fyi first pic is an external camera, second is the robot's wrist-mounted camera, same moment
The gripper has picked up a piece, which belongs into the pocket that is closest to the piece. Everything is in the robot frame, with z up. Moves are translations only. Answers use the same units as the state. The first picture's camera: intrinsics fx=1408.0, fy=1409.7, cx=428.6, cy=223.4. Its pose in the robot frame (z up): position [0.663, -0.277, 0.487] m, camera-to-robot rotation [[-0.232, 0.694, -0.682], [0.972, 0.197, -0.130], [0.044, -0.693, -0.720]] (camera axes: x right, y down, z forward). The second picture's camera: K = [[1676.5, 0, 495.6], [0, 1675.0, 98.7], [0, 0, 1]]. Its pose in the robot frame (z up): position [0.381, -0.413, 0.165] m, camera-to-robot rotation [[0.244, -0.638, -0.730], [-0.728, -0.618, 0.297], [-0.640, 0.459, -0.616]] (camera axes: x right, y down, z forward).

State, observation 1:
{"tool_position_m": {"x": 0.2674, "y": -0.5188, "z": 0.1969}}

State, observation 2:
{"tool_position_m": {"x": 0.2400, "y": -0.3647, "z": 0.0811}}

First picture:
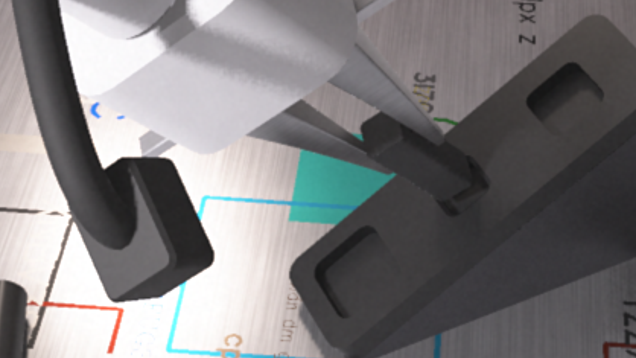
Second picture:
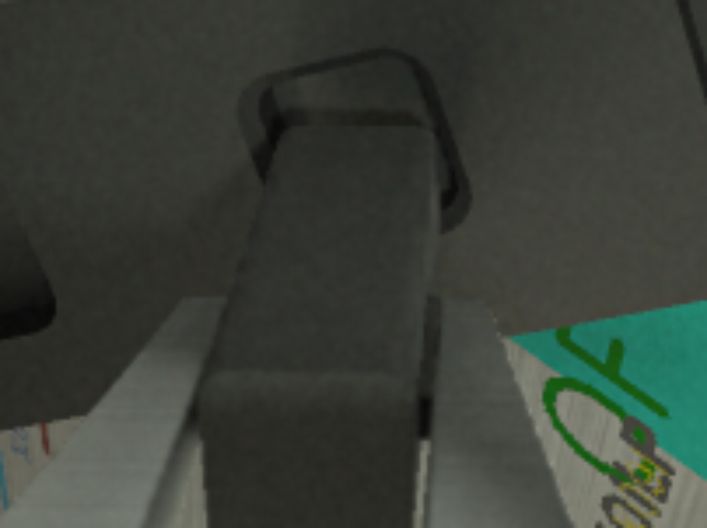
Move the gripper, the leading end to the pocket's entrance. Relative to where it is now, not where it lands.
{"x": 0.0020, "y": 0.0039, "z": -0.0025}
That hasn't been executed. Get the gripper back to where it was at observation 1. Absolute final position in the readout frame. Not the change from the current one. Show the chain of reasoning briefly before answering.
Now at {"x": 0.2400, "y": -0.3647, "z": 0.0811}
Move by {"x": 0.0274, "y": -0.1541, "z": 0.1158}
x: 0.2400 + 0.0274 = 0.2674
y: -0.3647 - 0.1541 = -0.5188
z: 0.0811 + 0.1158 = 0.1969
Answer: {"x": 0.2674, "y": -0.5188, "z": 0.1969}
